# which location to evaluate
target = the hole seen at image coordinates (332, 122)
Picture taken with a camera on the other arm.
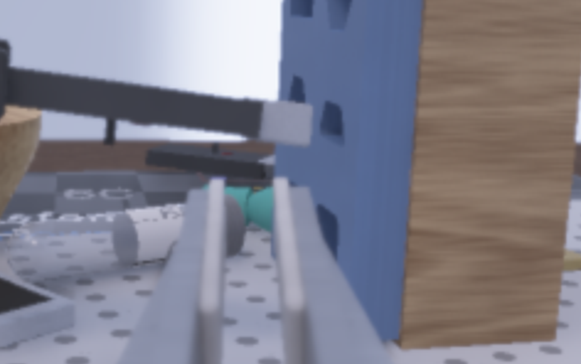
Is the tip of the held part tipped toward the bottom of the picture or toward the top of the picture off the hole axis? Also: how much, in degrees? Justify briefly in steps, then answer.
Tip at (305, 124)
50 mm back along its center line: (78, 94)
If it were straight, that would be at (75, 124)
The difference has a component of 30.8 px toward the top of the picture
At about 4.72 px/mm, that's 30.8 / 4.72 = 6.5 mm
Its tail end leans asin(6.5 / 50) = 7° that way, so its tip points toward the bottom of the picture
Answer: down, 7 degrees
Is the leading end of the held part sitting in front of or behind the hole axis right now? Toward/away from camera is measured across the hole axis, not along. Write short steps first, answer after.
Tip at (305, 124), hole at (332, 122)
Gap along the axis ≈ 21.2 mm
Pushed straight in, it lands at (395, 125)
Its miss has a component of 62.8 px toward the viewer
Scale that way ≈ 1.39 px/mm
Offset = 62.8 / 1.39 = 45.2 mm
Answer: in front
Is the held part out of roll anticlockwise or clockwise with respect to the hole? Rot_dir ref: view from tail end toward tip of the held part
anticlockwise
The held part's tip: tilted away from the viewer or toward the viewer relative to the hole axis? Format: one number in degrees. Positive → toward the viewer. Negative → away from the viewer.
8
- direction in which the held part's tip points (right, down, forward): [0.99, 0.13, 0.11]
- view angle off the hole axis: 72 degrees
